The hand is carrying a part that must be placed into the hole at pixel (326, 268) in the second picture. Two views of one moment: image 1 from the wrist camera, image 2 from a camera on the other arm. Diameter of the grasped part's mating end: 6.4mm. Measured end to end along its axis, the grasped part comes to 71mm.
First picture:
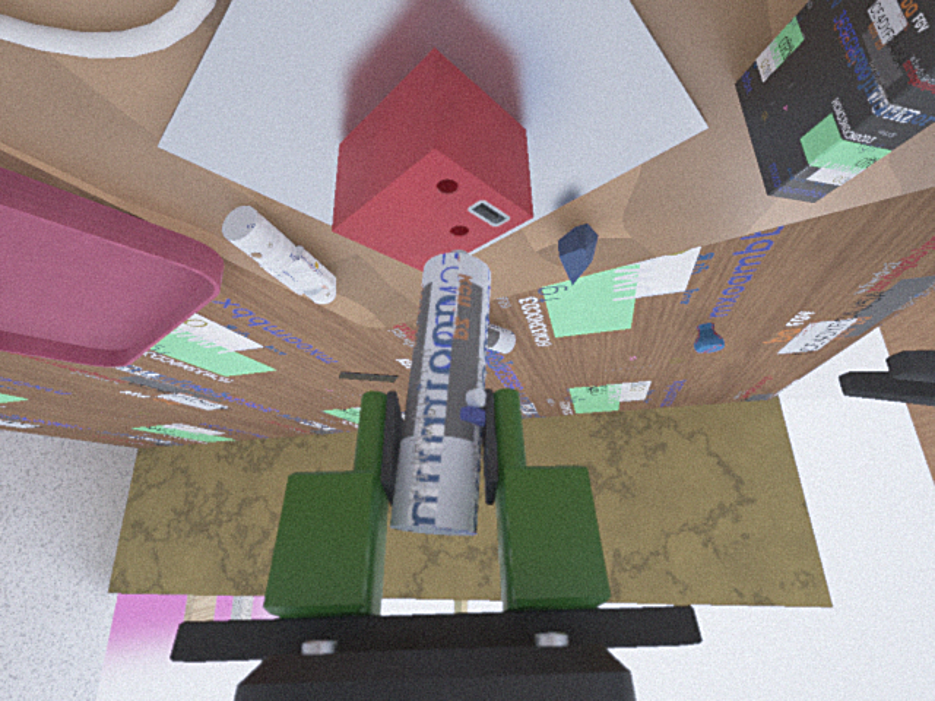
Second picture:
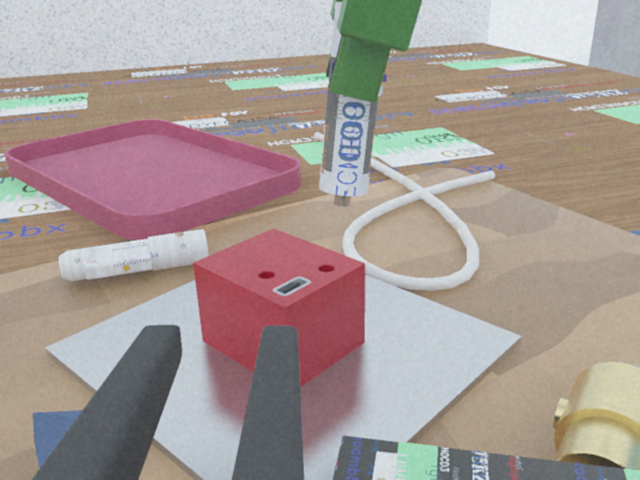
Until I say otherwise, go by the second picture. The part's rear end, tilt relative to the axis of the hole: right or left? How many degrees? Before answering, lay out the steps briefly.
Leading end at [341, 204]
30 mm back along its center line: [350, 124]
If it were straight, that would be at [341, 126]
The difference has a component of 9.0 px right
At about 2.79 px/mm, that's 9.0 / 2.79 = 3.2 mm
Its rear end leans asin(3.2 / 30) = 6° that way, so its leading end points left
Answer: right, 6°
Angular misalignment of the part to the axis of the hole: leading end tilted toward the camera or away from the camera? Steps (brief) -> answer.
If it were straight, the part would be seen about 68° from end-on
It's seen about 74° from end-on
Its rear end leans 74 - 68 = 6° away from the camera, so its leading end points toward the camera
Answer: toward
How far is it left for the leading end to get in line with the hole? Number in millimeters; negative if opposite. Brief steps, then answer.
Leading end at [341, 204], hole at [326, 268]
Gap along the axis ≈ 28.3 mm
Pushed straight in, it lands at [342, 270]
Its miss has a component of 16.1 px right
Scale that way ≈ 2.51 px/mm
Offset = 16.1 / 2.51 = 6.4 mm
Answer: 6.4
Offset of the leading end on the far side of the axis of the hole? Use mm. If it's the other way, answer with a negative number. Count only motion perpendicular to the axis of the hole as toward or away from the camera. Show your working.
The second picture: leading end at [341, 204], hole at [326, 268]
The first picture: leading end at [458, 256], hole at [447, 187]
Let g be the gap along the axis, d the offset away from the second picture's camera, and s the offset to the right in the second picture
s ≈ 6.4 mm
In the second picture it looks 23.8 mm out along the axis: 0.89 g + 0.46 d - 0.01 s = 23.8
In the first picture it looks 2.9 mm across the axis (right is positive): -1.0 d + 0.03 s = 2.9
Solving: g = 28.2 mm, d = -2.7 mm
Answer: -2.7
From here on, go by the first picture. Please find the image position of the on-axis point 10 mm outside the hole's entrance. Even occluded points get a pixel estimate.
[447, 214]
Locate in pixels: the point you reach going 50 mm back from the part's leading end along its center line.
[442, 433]
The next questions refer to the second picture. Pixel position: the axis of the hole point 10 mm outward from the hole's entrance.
[325, 245]
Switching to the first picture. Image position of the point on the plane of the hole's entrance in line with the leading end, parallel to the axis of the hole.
[457, 173]
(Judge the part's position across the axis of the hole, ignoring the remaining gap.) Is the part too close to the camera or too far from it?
Too close
